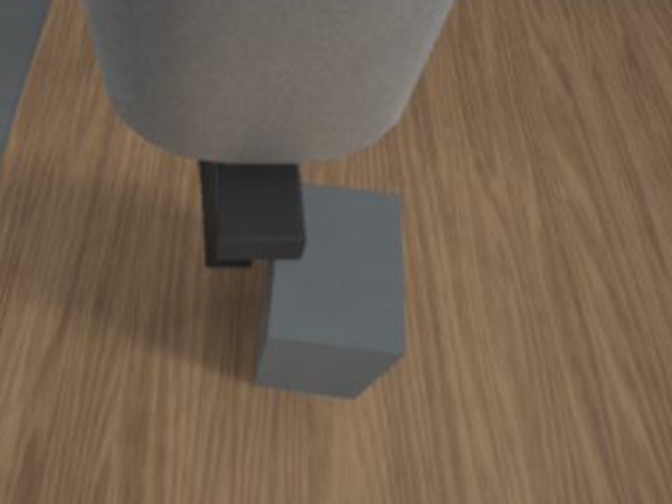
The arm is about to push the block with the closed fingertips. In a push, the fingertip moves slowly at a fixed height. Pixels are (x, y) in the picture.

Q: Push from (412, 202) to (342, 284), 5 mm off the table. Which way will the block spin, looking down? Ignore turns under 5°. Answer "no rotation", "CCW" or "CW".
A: no rotation
